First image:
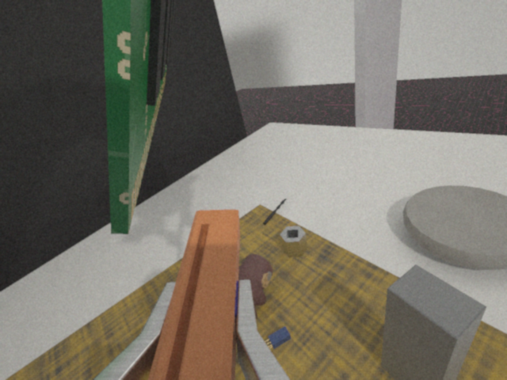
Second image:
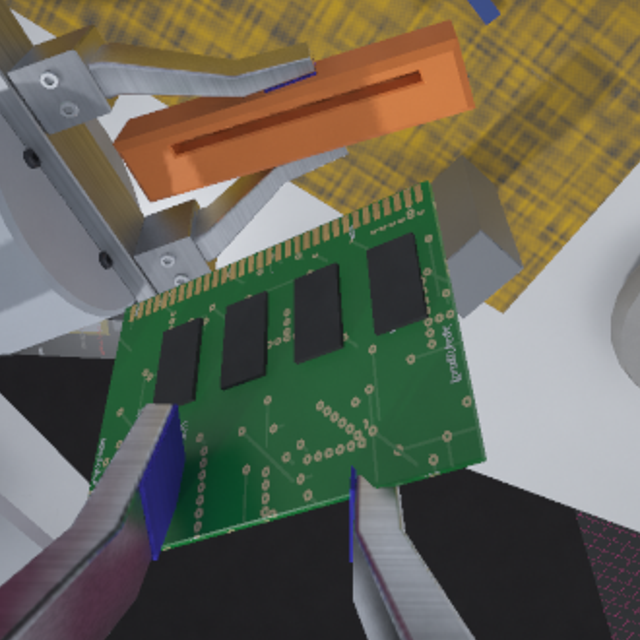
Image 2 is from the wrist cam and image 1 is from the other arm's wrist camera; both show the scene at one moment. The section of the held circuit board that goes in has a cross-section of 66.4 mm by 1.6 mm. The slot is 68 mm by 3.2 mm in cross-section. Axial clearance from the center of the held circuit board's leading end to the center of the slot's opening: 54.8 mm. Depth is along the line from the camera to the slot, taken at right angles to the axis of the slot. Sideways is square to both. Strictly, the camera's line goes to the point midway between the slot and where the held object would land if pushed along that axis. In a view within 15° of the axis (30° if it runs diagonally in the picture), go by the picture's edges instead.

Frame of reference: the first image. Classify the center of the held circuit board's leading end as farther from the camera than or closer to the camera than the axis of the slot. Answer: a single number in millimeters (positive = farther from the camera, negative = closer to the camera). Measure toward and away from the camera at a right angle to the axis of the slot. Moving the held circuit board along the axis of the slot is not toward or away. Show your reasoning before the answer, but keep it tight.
The first image: leading end at (151, 120), slot at (190, 290)
The second image: leading end at (266, 250), slot at (293, 114)
Let g be the gap along the axis, d the offset away from the first image's camera, and s the offset to the right in the first image
s ≈ -0.1 mm
In the first image it looks 34.2 mm out along the axis: 0.63 g + 0.78 d = 34.2
In the second image it looks 25.3 mm out along the axis: 0.46 g - 0.7 d + 0.55 s = 25.3
Solving: g = 54.7 mm, d = -0.3 mm
Final answer: -0.3
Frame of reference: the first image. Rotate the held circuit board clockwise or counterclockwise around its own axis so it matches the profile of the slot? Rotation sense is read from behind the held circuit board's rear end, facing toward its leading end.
clockwise
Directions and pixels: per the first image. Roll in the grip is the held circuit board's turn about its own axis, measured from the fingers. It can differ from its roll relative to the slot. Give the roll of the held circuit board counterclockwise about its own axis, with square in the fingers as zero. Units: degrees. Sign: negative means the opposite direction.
+29
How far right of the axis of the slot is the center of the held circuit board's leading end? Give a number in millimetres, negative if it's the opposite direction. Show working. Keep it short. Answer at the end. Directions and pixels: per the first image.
Leading end at (151, 120), slot at (190, 290)
Gap along the axis ≈ 54.8 mm
Pushed straight in, it lands at (190, 291)
Its miss has a component of 0.3 px left
Scale that way ≈ 3.35 px/mm
Offset = 0.3 / 3.35 = 0.1 mm
Final answer: -0.1
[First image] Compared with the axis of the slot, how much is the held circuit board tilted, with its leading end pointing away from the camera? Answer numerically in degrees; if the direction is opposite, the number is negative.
+7
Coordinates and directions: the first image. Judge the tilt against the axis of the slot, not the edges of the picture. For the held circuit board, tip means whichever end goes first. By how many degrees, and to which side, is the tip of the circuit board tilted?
14° to the left
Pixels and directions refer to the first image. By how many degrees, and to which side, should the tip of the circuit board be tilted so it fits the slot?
14° to the right
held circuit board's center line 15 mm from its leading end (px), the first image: (156, 40)
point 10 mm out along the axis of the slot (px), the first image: (185, 269)
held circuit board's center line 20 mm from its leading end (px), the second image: (263, 350)
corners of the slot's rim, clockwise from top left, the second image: (169, 146), (419, 71), (422, 82), (175, 156)
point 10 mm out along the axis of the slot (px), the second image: (290, 133)
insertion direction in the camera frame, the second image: [-0.04, -0.54, 0.84]
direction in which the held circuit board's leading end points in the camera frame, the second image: [-0.11, -0.74, 0.66]
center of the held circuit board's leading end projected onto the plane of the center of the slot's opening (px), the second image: (292, 115)
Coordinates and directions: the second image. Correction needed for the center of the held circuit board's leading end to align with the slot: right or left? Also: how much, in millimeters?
0.3 mm right
